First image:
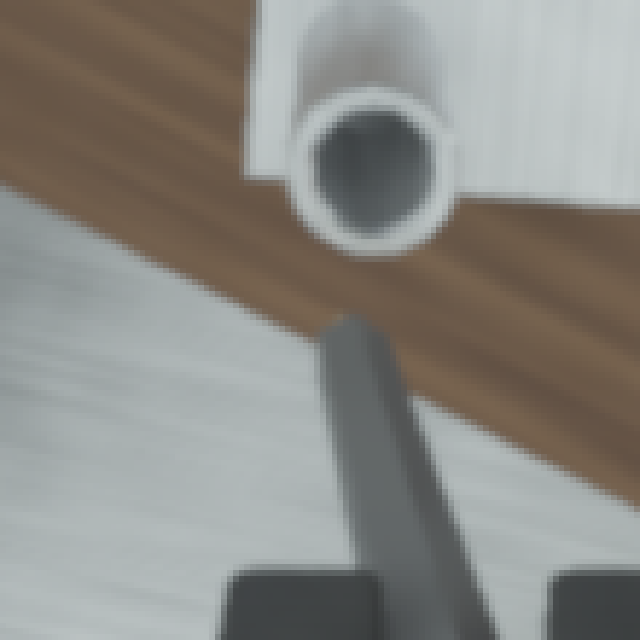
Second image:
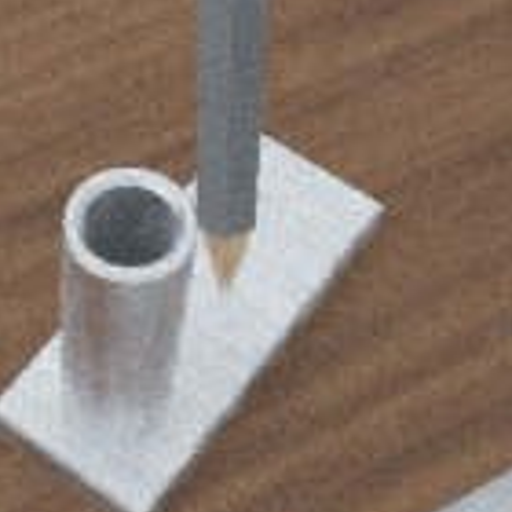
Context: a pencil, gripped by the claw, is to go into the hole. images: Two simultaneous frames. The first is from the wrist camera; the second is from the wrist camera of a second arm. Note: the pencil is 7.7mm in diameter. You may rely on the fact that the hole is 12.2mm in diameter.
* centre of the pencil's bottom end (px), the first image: (342, 319)
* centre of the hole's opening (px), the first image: (374, 171)
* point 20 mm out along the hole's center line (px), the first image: (377, 227)
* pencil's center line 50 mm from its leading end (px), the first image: (376, 439)
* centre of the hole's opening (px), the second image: (130, 222)
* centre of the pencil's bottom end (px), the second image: (224, 298)
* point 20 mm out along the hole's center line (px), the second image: (138, 127)
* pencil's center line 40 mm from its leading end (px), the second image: (231, 62)
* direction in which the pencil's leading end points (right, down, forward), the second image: [0.04, 0.64, 0.77]
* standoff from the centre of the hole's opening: 0.2 mm
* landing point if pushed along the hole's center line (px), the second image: (223, 299)
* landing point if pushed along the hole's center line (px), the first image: (342, 319)
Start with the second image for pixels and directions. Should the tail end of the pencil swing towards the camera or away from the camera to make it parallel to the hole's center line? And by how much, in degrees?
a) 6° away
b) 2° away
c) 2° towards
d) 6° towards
d
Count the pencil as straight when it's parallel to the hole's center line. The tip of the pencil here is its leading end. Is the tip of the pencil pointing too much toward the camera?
Yes
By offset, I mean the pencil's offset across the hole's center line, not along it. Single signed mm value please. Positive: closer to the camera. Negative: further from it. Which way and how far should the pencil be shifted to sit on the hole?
-9.2
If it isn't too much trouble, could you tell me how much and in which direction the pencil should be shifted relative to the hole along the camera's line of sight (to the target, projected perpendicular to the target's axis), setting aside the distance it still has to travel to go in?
9.2 mm away from the camera
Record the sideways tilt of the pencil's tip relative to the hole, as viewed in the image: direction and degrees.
Right, 5°
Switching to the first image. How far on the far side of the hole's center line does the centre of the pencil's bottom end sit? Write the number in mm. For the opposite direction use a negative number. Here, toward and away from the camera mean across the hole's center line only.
15.4
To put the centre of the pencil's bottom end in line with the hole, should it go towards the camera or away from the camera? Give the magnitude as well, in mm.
towards, 15.4 mm
